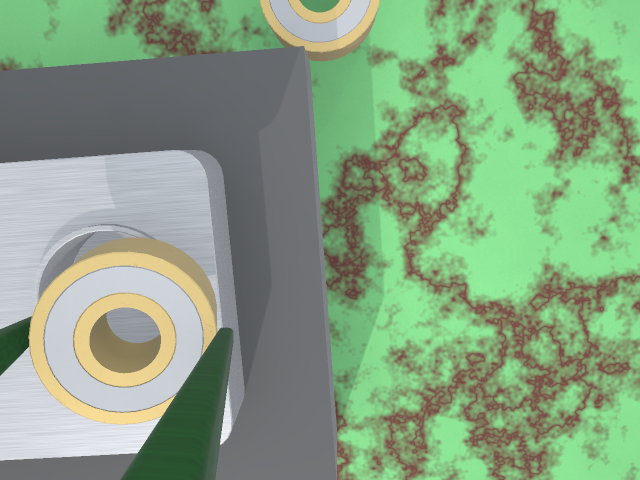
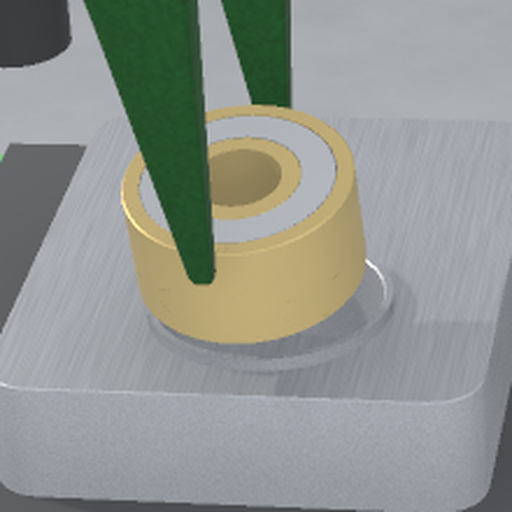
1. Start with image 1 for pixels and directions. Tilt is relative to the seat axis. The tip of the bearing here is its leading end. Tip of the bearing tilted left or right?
Left
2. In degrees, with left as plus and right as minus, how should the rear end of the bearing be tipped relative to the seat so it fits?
+11.9°
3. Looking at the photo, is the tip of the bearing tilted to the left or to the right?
To the left.
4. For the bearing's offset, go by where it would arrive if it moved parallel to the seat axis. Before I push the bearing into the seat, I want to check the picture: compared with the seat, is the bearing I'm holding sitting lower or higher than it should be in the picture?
higher
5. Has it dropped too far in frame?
No
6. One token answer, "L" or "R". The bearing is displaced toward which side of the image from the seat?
R
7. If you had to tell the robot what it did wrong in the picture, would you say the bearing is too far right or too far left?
I'd say it's too far right.
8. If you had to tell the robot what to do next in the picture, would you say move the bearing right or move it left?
I'd say move it left.
